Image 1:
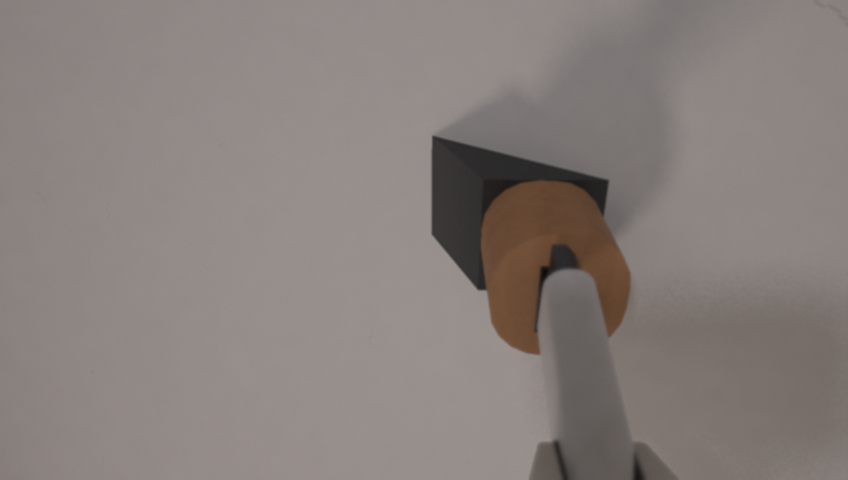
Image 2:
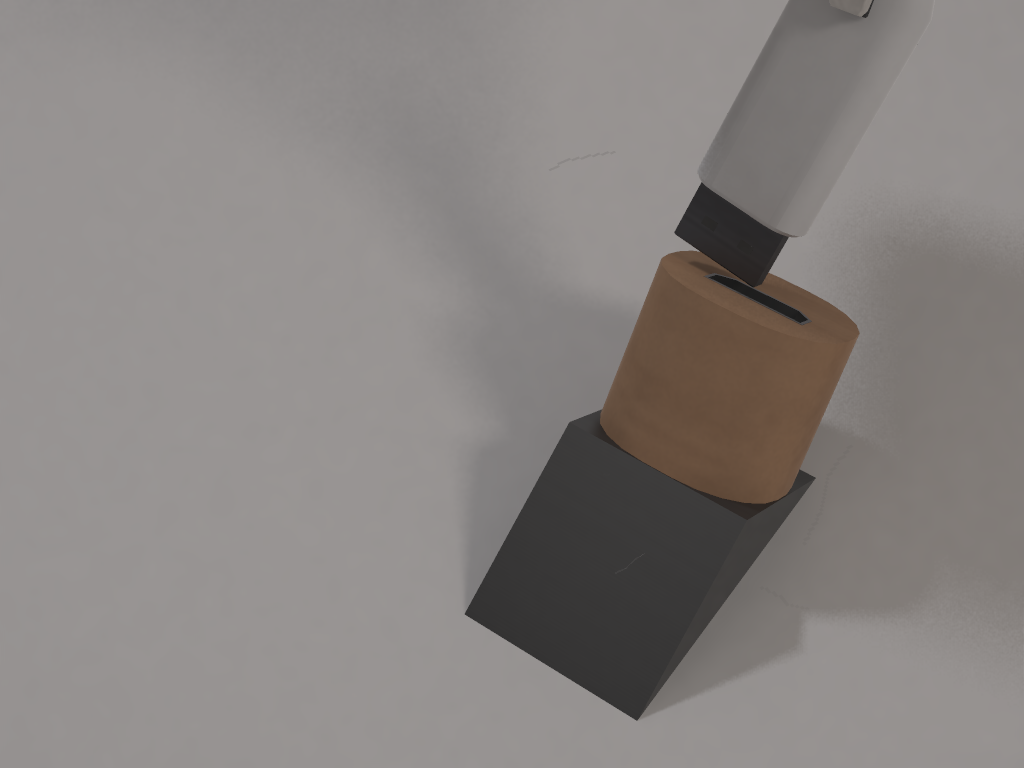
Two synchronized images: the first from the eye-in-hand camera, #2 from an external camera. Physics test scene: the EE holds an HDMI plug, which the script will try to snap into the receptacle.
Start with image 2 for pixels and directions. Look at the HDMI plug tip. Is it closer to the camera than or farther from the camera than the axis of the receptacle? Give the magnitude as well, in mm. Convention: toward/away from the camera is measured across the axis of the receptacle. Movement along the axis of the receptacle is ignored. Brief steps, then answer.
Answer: Image 2: tip at (719, 258), receptacle at (760, 297)
Image 1: tip at (559, 273), receptacle at (552, 300)
Let g be the gap along the axis, d the offset away from image 2's camera, and s the offset to the right in image 2
s ≈ -7.3 mm
In image 2 it looks 2.9 mm out along the axis: 0.97 g + 0.25 d = 2.9
In image 1 it looks 2.6 mm across the axis (right is positive): 1.0 d - 0.02 s = 2.6
Solving: g = 2.4 mm, d = 2.5 mm
So: 2.5 mm farther

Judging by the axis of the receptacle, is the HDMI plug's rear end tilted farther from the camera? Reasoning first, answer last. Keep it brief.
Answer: If it were straight, the HDMI plug would be seen about 76° from end-on
It's seen about 71° from end-on
Its rear end leans 76 - 71 = 5° closer to the camera, so its tip points farther from the camera
So: no
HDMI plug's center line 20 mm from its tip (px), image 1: (572, 351)
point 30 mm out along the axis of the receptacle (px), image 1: (584, 407)
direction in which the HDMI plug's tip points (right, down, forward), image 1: [0.06, -0.60, 0.80]
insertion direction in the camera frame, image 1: [0.01, -0.48, 0.88]
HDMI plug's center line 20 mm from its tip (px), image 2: (788, 136)
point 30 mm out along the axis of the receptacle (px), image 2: (844, 95)
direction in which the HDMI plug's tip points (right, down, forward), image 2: [-0.42, 0.80, 0.44]
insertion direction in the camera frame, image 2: [-0.33, 0.88, 0.35]
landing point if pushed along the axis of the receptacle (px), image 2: (713, 274)
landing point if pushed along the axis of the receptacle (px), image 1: (557, 266)

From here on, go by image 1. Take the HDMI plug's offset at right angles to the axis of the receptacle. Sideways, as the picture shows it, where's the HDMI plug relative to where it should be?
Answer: Too far right

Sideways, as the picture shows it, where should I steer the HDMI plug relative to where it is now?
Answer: Further left
